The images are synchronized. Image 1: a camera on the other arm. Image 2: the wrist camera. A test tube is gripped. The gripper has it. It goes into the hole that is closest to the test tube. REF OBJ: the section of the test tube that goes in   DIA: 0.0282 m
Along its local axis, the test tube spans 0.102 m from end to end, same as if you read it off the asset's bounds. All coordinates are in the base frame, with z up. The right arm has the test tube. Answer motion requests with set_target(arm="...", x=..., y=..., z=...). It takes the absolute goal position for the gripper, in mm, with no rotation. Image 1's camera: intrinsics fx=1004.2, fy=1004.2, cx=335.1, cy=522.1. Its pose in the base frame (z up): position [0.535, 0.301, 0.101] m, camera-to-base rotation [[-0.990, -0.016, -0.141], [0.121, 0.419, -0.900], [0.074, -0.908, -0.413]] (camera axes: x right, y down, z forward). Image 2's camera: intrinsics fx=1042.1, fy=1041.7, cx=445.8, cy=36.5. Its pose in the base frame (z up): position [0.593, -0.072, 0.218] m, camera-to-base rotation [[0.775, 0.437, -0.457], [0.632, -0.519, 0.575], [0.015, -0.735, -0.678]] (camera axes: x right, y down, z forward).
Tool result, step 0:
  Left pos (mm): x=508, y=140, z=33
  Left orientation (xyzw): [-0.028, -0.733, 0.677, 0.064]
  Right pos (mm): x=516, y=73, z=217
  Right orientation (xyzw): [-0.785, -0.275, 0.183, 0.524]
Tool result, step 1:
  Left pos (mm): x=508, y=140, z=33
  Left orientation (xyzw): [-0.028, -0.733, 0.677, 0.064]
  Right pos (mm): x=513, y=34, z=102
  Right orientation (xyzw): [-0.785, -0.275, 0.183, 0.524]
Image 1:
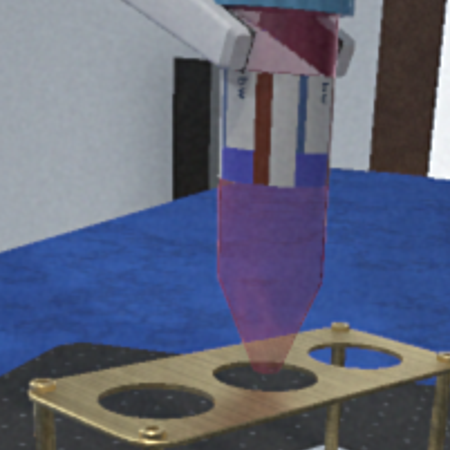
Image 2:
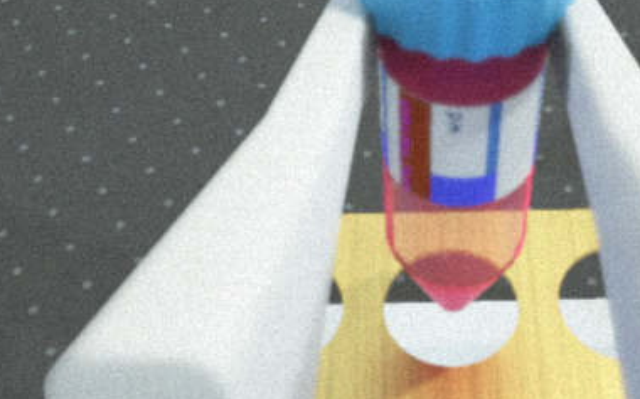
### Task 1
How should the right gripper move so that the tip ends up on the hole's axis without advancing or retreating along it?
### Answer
set_target(arm="right", x=513, y=33, z=102)

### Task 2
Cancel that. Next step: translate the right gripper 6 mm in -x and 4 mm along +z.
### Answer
set_target(arm="right", x=507, y=34, z=106)
